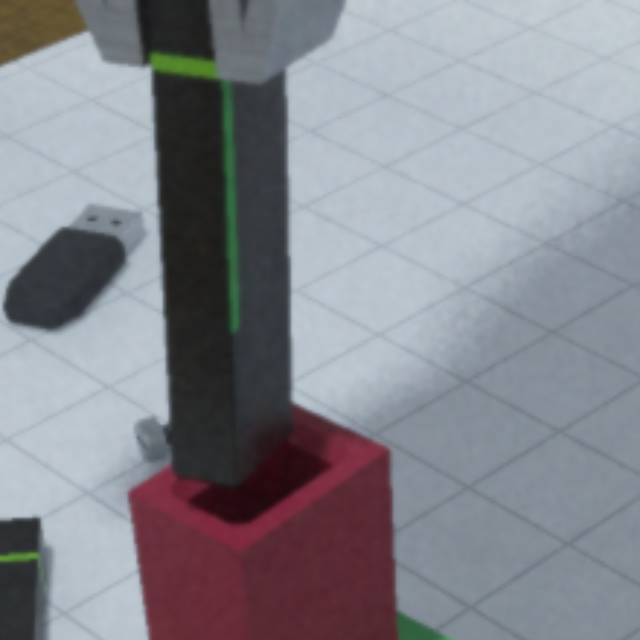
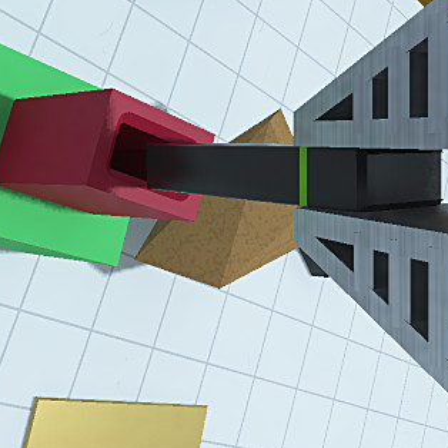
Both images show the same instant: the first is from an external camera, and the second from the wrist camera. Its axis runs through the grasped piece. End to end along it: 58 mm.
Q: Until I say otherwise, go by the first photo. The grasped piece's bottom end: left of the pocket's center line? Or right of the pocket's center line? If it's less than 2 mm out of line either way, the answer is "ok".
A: Left
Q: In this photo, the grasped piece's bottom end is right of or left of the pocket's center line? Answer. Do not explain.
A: Left
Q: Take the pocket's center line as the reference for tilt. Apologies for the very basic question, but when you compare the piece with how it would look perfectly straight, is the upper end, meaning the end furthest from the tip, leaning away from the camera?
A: Yes
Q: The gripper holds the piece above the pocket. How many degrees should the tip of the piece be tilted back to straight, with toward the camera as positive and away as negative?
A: -9°
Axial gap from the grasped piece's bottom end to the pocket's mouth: 3.4 mm
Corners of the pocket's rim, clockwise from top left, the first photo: (183, 488), (280, 425), (335, 452), (239, 516)
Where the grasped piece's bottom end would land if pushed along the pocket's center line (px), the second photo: (170, 165)
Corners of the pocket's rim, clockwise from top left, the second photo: (127, 121), (193, 149), (182, 192), (114, 167)
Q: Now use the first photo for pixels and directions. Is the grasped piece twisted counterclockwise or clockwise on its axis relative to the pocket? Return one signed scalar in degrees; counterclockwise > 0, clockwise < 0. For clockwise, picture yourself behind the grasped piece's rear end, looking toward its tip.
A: +19
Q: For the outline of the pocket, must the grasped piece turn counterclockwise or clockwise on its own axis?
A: Clockwise
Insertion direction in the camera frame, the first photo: [0.02, 0.73, 0.68]
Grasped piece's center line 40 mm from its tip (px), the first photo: (221, 109)
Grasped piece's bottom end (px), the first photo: (233, 459)
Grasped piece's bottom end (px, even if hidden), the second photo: (182, 165)
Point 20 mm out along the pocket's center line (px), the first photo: (246, 320)
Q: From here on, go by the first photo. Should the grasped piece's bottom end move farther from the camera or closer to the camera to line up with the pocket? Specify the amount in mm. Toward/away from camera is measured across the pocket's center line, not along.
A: Farther, 2.4 mm
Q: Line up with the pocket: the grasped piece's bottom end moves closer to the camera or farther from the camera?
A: Farther
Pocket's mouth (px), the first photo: (260, 469)
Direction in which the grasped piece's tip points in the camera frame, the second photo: [-0.64, -0.01, 0.77]
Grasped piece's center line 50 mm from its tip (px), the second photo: (363, 175)
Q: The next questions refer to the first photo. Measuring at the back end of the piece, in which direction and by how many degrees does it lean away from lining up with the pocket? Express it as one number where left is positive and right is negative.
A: -3°
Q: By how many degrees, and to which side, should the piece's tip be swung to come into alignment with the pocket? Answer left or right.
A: 3 degrees, right
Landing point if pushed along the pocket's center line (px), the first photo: (236, 483)
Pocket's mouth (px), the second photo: (155, 158)
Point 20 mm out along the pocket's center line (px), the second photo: (228, 157)
